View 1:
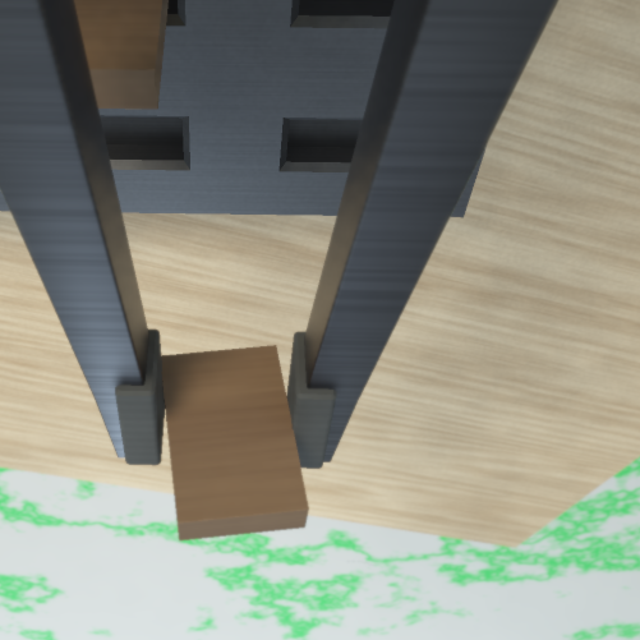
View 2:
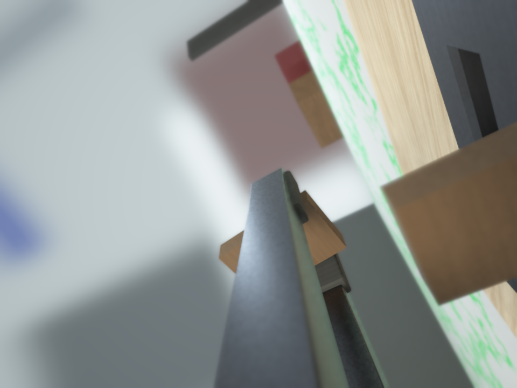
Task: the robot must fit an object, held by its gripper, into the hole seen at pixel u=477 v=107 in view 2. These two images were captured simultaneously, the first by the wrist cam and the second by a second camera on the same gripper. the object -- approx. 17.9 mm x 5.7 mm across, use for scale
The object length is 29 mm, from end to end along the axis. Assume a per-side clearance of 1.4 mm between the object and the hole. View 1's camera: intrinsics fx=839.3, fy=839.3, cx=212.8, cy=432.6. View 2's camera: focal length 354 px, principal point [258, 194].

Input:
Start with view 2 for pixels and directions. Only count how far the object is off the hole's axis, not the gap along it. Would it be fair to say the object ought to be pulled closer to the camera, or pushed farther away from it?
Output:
pulled
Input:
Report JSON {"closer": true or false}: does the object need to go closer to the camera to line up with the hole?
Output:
{"closer": true}
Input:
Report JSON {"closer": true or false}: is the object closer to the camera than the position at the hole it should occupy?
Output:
{"closer": false}
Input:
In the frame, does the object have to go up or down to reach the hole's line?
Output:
It has to go up in the frame.
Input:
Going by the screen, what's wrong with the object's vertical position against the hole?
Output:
It's low
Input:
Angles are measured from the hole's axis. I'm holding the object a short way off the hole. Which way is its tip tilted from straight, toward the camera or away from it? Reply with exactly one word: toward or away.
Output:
toward
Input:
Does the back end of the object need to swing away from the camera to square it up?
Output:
No
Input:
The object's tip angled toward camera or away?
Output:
toward
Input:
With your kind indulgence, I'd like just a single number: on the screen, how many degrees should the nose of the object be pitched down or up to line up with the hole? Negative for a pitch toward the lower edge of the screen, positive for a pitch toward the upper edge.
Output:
-6.6°
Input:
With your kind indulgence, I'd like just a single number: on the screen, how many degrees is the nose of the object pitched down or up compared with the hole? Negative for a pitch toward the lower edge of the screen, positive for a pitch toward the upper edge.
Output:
+6.6°
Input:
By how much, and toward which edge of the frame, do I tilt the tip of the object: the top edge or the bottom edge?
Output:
6.6° toward the bottom edge
